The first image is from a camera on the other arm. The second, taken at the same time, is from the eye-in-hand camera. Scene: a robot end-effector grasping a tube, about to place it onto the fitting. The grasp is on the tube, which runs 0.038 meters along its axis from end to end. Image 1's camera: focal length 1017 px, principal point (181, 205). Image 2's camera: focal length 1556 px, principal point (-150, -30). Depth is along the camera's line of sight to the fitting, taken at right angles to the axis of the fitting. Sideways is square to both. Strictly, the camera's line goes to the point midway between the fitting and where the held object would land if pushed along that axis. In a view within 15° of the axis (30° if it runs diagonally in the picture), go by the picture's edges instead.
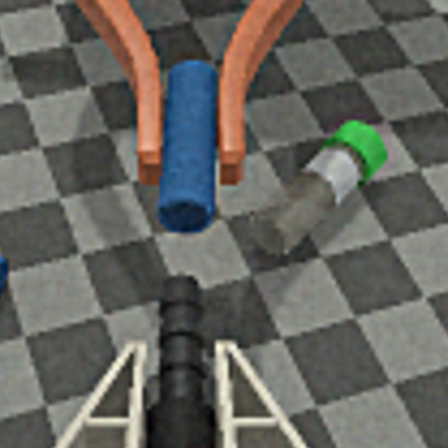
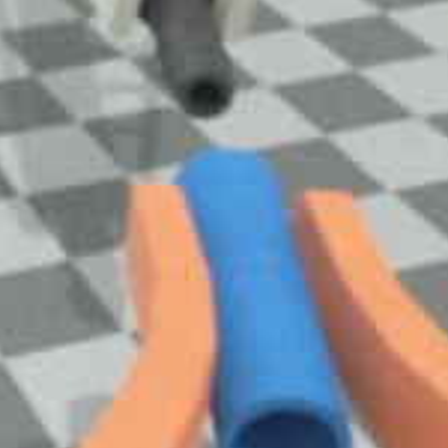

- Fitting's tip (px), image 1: (181, 285)
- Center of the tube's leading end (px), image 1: (185, 217)
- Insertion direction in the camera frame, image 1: [0.00, 0.75, -0.66]
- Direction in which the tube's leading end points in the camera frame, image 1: [-0.05, 0.76, -0.65]
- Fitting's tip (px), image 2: (206, 96)
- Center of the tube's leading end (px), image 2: (223, 191)
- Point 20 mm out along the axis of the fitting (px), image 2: (238, 196)
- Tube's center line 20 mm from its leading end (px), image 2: (251, 310)
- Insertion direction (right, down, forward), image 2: [0.04, -0.43, 0.90]
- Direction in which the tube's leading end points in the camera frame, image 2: [0.09, -0.41, 0.91]
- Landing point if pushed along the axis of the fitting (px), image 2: (197, 106)
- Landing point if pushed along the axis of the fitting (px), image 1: (185, 290)
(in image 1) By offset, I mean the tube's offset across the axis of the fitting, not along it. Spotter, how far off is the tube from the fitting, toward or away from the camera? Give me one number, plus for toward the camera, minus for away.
-1.5 mm
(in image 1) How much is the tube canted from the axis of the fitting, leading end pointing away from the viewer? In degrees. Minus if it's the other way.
1
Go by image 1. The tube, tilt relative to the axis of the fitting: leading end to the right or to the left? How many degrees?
3° left
